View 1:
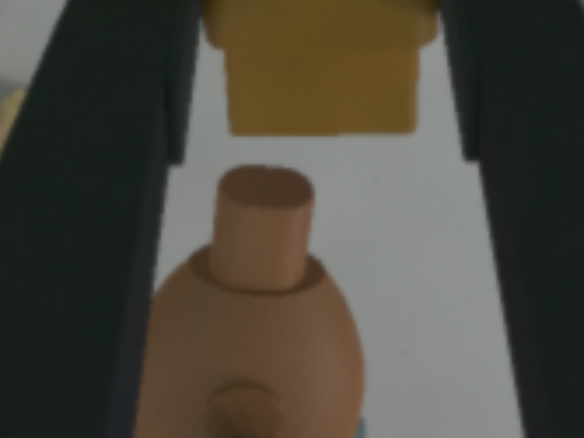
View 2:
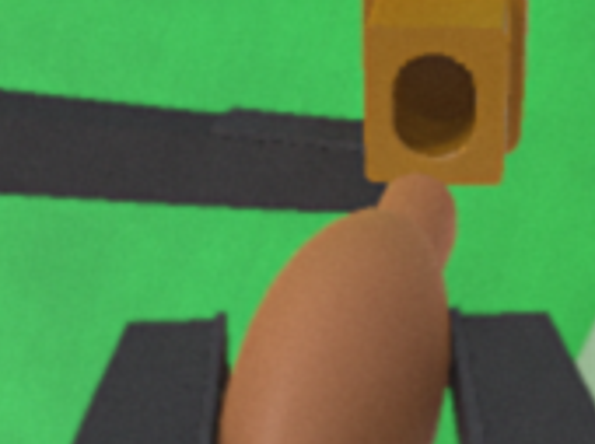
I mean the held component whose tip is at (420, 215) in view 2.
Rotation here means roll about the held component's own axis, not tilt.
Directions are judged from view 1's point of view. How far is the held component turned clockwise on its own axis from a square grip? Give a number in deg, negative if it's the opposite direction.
1.9

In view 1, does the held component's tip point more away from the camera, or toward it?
toward
